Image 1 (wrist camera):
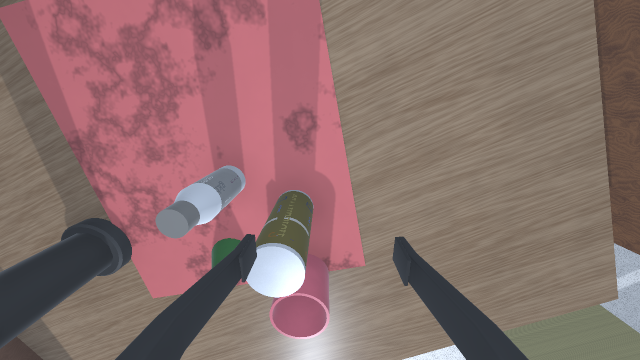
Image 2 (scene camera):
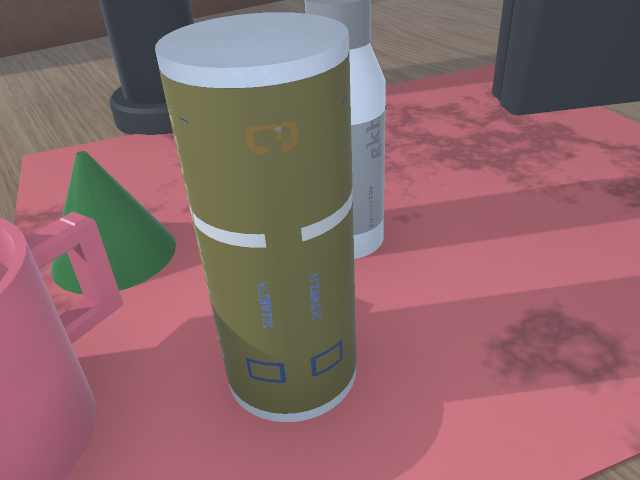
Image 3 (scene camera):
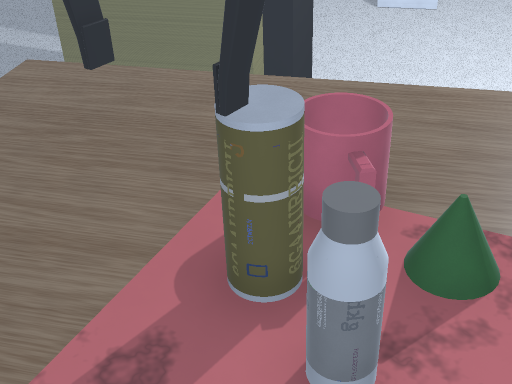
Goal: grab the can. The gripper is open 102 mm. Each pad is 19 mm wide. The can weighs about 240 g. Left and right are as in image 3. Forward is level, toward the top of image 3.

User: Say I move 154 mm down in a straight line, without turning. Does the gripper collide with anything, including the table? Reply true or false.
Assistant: true
